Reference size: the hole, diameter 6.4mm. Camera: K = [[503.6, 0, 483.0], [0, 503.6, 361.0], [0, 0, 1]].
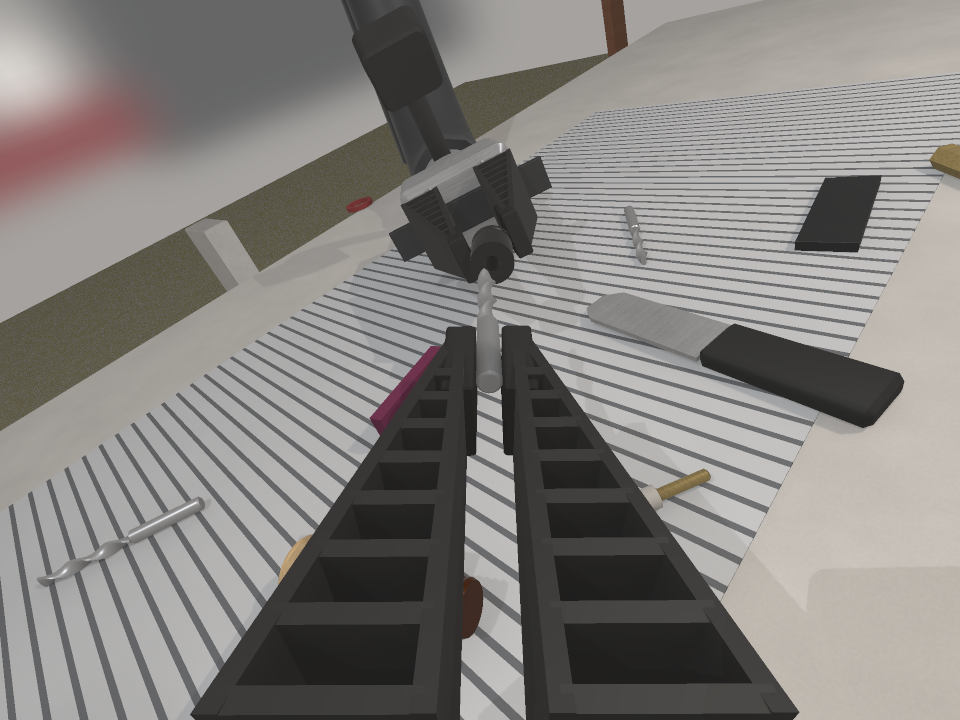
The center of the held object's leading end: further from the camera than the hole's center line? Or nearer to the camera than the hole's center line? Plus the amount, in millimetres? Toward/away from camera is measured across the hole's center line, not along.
Nearer, 5 mm

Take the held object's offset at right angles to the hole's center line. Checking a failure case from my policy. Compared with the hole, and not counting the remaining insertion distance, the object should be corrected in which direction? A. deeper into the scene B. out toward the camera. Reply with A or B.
A

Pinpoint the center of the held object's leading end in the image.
(486, 276)

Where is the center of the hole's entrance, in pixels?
(492, 263)

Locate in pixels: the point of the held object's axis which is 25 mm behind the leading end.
(487, 305)

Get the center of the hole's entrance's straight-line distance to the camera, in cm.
20.7 cm

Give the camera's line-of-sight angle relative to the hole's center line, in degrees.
20°

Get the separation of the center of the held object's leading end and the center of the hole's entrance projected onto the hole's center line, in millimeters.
27 mm

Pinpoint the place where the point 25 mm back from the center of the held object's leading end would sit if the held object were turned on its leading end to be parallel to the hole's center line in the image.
(486, 306)

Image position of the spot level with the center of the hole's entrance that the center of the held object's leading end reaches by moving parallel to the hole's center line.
(486, 251)
